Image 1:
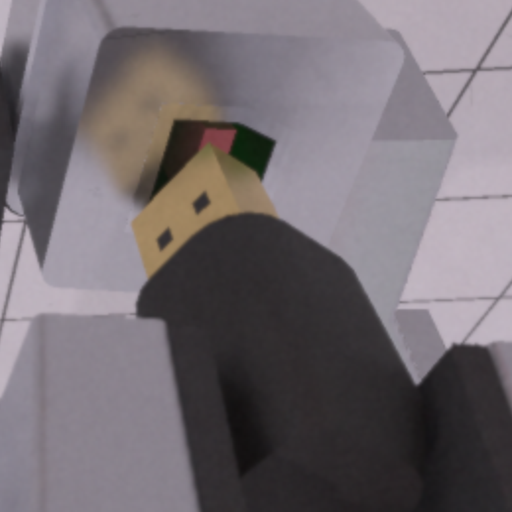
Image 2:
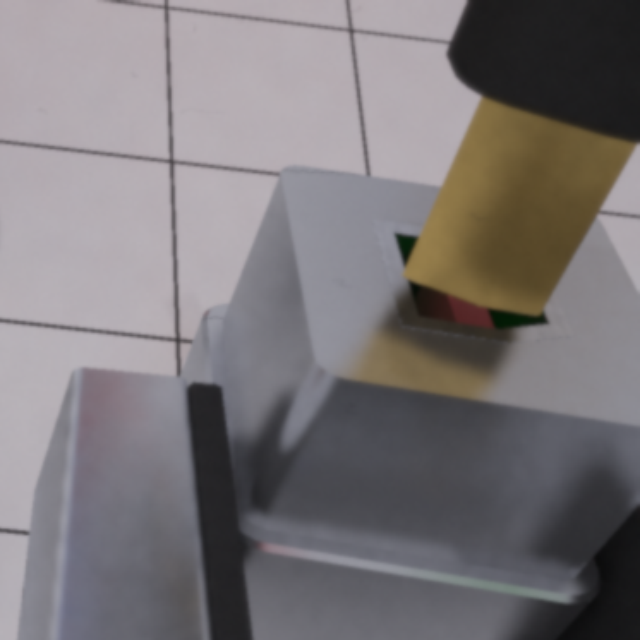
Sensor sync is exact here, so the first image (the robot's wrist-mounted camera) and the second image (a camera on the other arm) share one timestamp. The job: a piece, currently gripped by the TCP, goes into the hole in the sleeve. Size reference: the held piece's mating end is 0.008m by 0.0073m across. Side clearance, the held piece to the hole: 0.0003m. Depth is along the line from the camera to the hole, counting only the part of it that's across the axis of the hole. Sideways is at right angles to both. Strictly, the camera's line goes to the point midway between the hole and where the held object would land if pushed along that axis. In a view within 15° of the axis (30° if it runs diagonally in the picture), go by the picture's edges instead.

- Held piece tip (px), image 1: (206, 205)
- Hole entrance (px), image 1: (210, 173)
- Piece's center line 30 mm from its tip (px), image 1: (315, 476)
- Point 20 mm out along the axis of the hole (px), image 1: (295, 330)
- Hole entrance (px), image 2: (470, 283)
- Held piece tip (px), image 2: (485, 270)
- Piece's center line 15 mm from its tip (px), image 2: (611, 22)
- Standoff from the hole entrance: 2.1 mm
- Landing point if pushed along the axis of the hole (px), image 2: (468, 298)
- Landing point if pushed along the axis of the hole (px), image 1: (198, 191)
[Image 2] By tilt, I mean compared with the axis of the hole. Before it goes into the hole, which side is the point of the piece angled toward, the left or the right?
It's angled toward the right.
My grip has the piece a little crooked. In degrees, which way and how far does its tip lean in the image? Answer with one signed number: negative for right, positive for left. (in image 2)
-3°
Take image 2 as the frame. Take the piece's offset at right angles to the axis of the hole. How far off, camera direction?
1.6 mm too close to the camera.
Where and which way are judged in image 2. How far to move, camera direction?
1.6 mm away from the camera.
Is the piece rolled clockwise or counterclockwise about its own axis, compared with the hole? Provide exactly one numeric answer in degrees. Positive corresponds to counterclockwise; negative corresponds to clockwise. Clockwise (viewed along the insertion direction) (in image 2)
-28
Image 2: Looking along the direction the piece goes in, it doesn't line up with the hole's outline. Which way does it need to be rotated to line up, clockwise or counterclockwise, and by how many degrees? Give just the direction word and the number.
counterclockwise 28
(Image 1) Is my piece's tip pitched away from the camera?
Yes.
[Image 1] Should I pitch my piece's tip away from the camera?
No.
